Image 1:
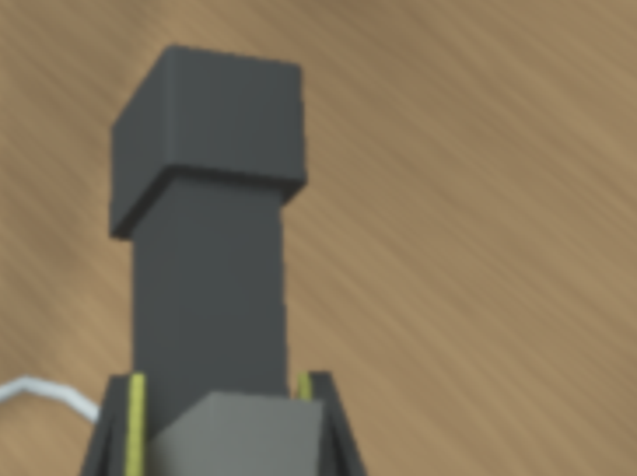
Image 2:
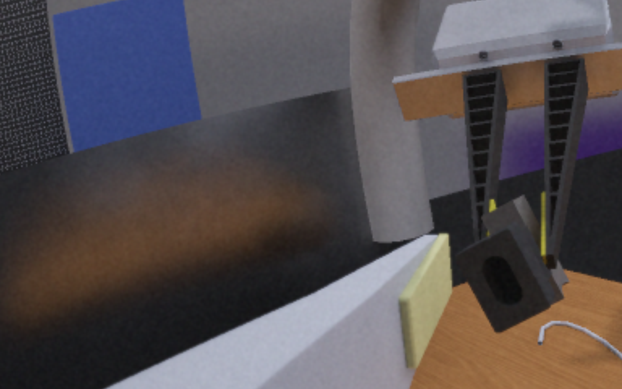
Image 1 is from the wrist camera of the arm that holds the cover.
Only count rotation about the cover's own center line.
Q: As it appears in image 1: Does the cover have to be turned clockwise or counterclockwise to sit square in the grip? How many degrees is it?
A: Counterclockwise, 20°
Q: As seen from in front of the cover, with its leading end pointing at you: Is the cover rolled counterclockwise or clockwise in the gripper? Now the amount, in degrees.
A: Counterclockwise, 20°
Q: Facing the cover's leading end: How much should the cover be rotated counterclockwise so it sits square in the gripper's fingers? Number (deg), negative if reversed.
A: -20
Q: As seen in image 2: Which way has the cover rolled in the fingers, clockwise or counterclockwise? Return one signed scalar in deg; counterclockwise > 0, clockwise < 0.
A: 20
